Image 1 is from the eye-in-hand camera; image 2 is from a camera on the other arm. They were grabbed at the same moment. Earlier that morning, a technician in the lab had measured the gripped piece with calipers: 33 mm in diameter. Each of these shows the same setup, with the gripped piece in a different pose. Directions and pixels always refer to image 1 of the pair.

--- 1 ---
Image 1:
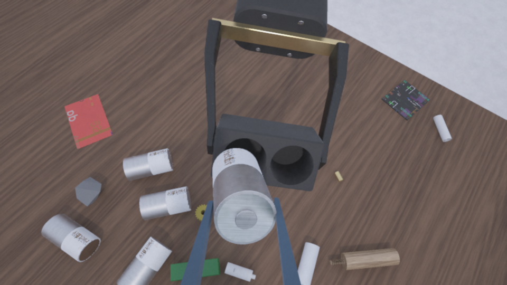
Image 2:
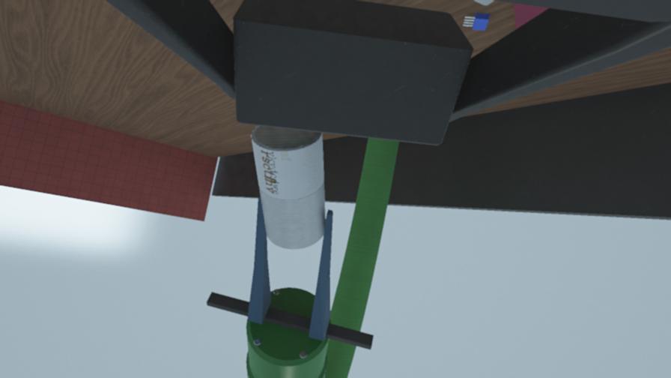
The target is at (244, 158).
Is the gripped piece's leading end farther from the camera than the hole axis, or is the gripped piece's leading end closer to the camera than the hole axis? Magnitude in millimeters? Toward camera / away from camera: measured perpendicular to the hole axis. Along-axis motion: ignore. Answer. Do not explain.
1.7 mm farther
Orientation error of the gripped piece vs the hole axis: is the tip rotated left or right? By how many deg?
8° left
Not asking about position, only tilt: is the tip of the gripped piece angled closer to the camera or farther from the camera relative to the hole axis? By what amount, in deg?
2° farther
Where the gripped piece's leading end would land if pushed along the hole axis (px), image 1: (236, 160)
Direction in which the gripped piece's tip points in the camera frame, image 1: [-0.15, -0.34, 0.93]

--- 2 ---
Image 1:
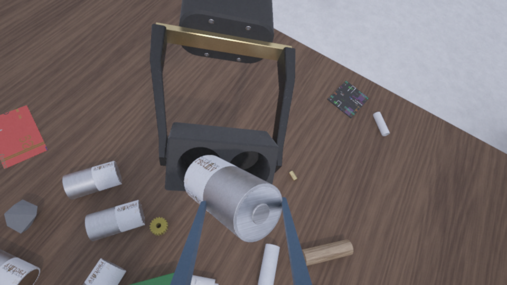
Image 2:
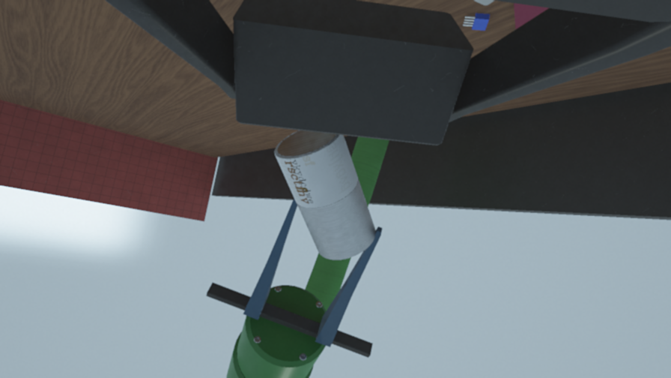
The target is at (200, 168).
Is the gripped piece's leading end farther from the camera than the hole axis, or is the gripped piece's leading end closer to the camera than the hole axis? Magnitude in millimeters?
0.3 mm closer
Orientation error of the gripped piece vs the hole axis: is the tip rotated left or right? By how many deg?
26° left
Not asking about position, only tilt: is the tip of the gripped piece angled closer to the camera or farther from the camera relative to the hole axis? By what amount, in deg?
5° farther
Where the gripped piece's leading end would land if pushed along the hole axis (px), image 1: (205, 167)
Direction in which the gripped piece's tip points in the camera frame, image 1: [-0.60, -0.21, 0.77]

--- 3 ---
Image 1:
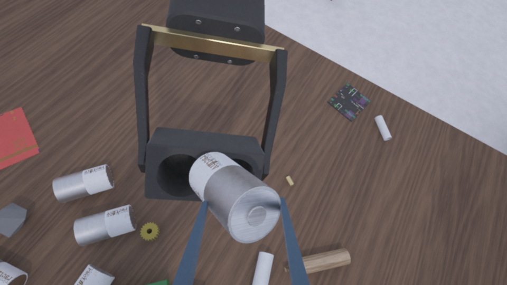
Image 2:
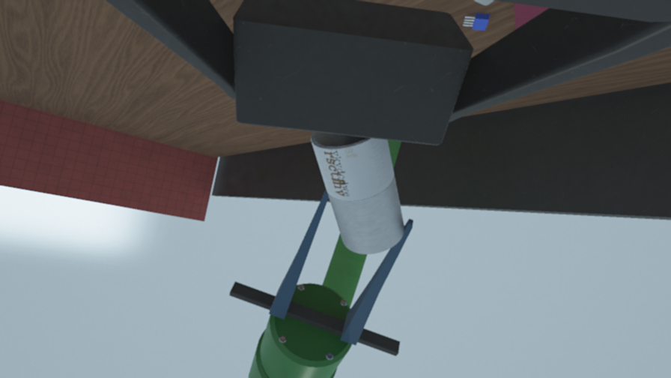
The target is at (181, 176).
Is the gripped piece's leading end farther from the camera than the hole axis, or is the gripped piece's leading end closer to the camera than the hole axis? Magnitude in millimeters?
5.5 mm closer
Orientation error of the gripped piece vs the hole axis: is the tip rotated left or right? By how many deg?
21° left
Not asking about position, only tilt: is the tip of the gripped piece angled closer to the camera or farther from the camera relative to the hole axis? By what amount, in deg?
5° farther
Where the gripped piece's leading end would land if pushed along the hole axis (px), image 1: (211, 170)
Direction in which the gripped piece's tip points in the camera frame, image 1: [-0.51, -0.27, 0.81]

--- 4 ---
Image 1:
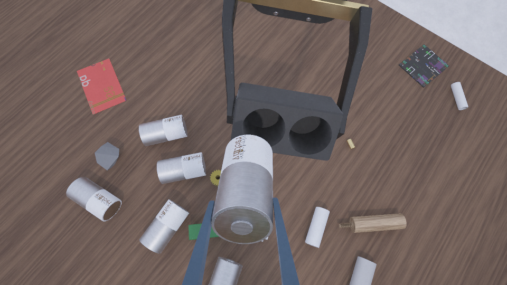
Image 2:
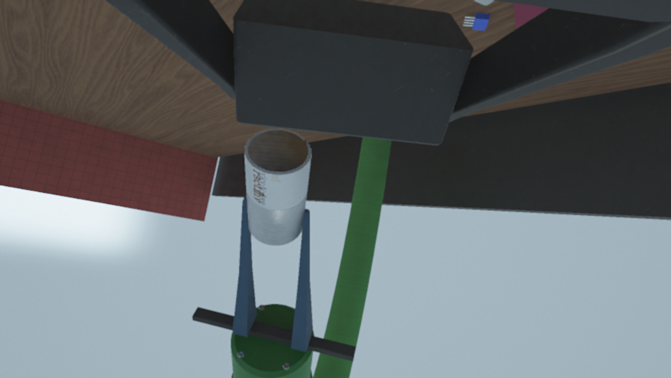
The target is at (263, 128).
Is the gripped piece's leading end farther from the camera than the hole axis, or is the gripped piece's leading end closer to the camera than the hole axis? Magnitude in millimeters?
5.3 mm farther
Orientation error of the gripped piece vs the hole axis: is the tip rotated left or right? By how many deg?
2° right
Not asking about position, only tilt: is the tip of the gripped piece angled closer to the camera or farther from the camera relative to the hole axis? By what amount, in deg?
9° closer
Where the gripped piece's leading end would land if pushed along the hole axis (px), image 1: (250, 134)
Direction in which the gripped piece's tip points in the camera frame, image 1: [0.04, -0.60, 0.80]

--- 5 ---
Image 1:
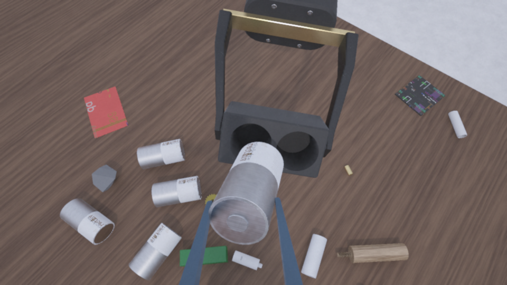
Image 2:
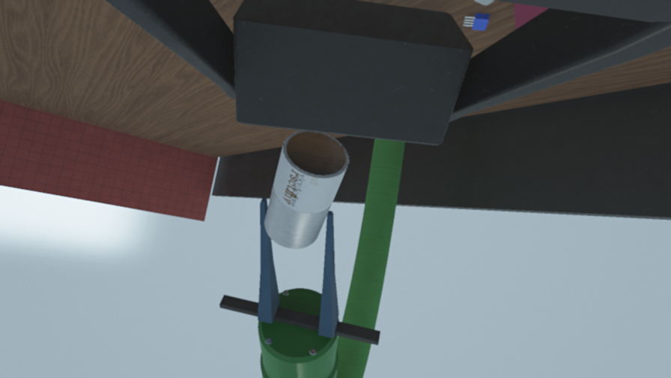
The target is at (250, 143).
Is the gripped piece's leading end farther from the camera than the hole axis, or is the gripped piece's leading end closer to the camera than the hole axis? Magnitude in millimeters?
3.0 mm farther
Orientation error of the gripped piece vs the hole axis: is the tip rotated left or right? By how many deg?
9° right
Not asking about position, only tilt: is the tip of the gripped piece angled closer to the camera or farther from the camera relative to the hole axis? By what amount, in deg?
8° closer
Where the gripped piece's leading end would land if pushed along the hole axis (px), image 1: (261, 148)
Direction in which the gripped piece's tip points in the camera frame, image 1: [0.21, -0.46, 0.86]

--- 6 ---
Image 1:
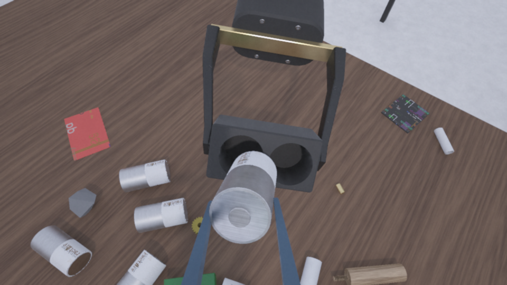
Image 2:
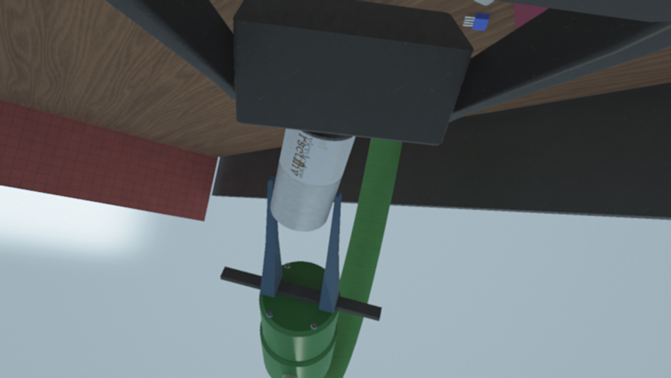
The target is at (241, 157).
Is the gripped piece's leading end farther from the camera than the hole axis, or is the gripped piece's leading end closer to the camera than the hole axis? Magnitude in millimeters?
7.9 mm farther
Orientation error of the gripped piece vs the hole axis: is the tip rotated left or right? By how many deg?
7° right
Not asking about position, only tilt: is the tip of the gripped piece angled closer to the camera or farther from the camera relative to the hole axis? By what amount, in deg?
1° closer
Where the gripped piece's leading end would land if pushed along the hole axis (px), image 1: (254, 167)
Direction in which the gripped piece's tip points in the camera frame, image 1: [0.12, -0.28, 0.95]
